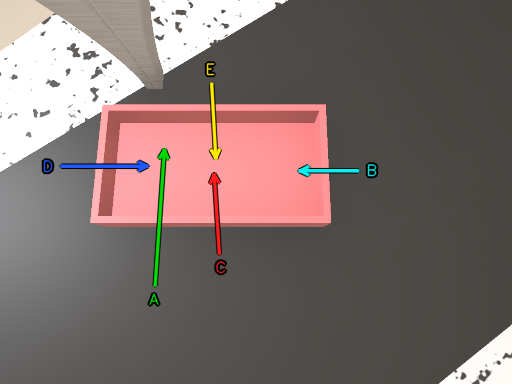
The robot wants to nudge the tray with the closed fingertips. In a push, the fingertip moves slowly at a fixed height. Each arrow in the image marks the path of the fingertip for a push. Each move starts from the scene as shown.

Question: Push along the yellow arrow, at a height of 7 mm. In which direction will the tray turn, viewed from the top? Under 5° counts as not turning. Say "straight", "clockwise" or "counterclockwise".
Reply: straight

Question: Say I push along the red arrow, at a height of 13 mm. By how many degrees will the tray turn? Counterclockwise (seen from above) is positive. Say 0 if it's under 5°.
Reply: 0

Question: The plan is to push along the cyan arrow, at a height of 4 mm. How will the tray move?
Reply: It slides along with almost no turn.
